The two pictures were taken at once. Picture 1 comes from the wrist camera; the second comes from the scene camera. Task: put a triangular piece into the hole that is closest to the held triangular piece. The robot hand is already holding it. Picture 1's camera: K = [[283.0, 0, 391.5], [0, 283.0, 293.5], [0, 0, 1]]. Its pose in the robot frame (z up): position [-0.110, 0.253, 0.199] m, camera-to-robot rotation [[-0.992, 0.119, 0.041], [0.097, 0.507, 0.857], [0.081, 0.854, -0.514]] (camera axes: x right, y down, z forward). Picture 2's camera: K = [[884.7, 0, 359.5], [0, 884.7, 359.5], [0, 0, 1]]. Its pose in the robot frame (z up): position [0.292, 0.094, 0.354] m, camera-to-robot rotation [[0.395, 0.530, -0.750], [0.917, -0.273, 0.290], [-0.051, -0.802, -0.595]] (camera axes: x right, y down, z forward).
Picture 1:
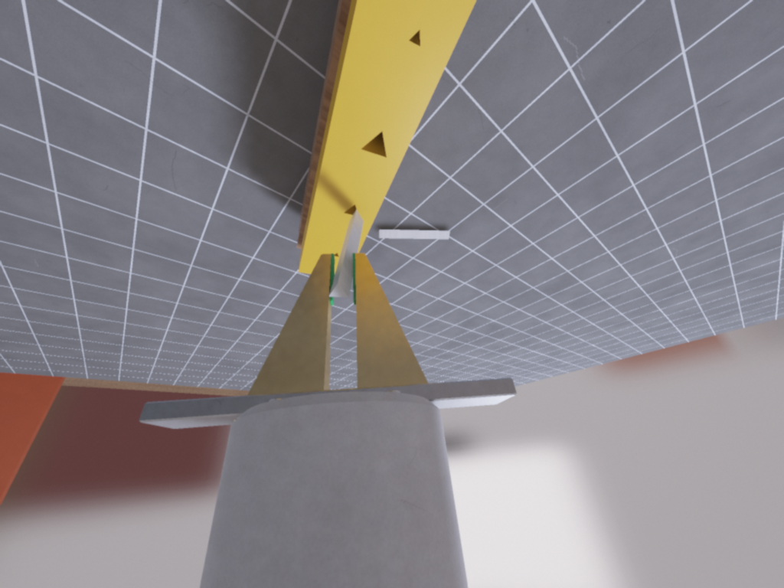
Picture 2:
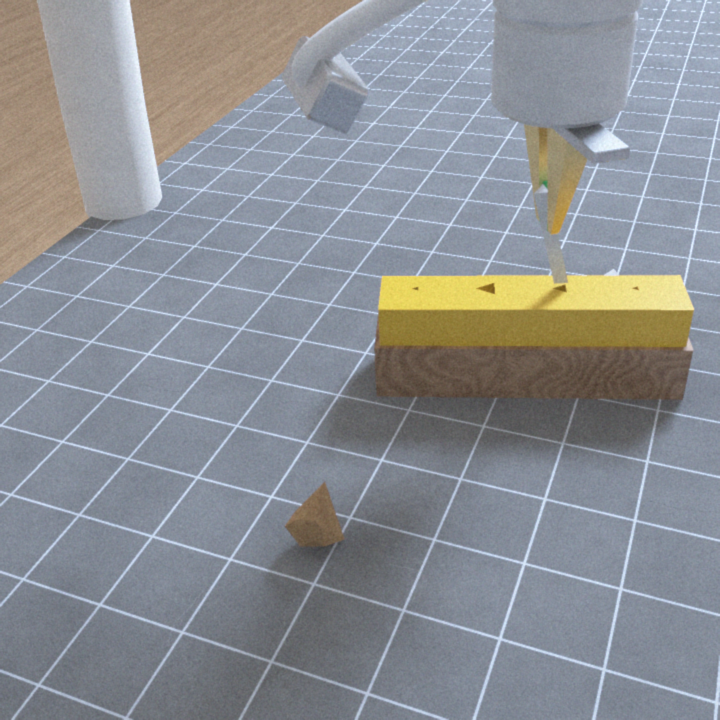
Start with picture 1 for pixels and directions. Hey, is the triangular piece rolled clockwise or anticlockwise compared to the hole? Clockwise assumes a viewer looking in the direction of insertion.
anticlockwise
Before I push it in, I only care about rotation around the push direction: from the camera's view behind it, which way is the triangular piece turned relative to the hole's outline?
Counterclockwise
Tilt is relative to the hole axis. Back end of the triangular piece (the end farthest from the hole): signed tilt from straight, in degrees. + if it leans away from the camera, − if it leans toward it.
-17°
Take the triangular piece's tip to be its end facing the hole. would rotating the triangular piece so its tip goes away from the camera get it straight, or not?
no
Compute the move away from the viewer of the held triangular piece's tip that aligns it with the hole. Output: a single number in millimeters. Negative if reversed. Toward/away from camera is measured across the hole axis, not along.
-1
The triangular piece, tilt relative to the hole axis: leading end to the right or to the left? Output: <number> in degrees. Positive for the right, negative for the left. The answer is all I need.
7
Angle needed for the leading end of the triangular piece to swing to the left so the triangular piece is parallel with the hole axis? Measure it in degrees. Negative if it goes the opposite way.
7
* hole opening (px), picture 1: (352, 211)
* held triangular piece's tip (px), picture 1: (356, 216)
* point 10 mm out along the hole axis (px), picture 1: (352, 223)
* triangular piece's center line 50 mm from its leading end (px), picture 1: (345, 264)
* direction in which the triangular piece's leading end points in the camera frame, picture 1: [0.01, -0.66, 0.75]
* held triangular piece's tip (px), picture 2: (561, 280)
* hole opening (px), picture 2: (561, 288)
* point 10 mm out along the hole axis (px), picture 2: (562, 274)
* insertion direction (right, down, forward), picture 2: [0.05, 0.80, 0.59]
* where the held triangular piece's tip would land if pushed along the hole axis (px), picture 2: (560, 286)
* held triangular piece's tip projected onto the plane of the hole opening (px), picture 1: (356, 212)
